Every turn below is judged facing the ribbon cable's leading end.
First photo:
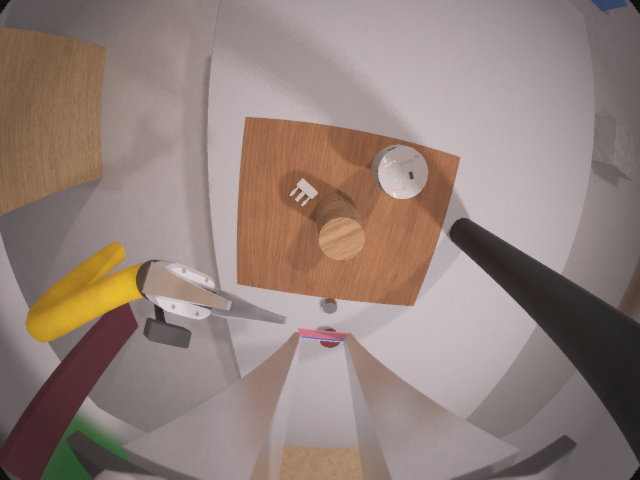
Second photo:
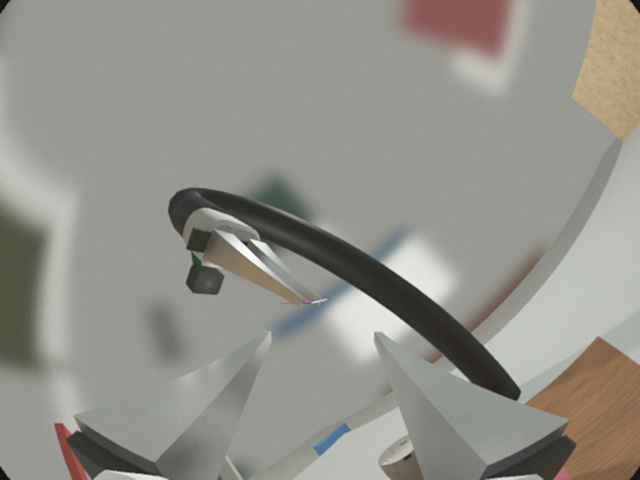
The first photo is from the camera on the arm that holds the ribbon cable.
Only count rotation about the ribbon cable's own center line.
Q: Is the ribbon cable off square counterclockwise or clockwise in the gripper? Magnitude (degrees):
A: Counterclockwise, 5°
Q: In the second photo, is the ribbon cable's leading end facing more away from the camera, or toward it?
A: Toward
